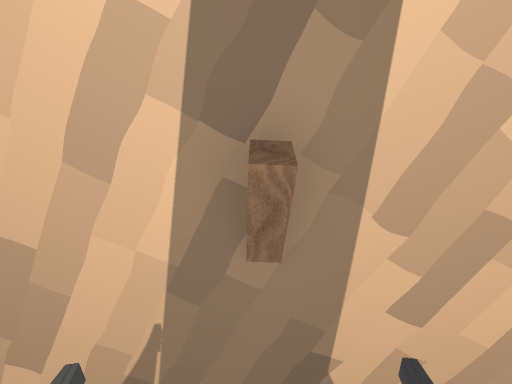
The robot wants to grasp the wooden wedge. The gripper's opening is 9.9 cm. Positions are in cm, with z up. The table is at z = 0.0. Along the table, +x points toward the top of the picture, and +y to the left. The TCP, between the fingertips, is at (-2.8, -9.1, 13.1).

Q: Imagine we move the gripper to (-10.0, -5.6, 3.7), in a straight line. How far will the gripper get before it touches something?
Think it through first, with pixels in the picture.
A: Path of the gripper's tip: (239, 368) to (196, 309)
Height above the table: 13.1 cm to 3.7 cm
Nothing is in the way.
Answer: All the way

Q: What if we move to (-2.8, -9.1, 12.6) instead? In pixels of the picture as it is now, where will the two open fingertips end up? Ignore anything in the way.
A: (91, 355) and (393, 349)

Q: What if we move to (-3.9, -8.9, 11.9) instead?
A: (99, 359) and (375, 354)

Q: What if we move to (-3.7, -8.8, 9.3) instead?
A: (124, 302) and (355, 297)

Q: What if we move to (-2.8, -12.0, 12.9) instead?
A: (176, 364) and (489, 359)

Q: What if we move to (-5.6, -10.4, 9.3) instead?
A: (165, 334) and (385, 329)

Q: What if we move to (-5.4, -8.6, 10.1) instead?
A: (117, 346) and (348, 341)

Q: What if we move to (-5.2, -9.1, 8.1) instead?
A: (143, 307) and (351, 302)

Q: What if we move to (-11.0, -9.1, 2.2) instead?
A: (181, 305) and (320, 302)
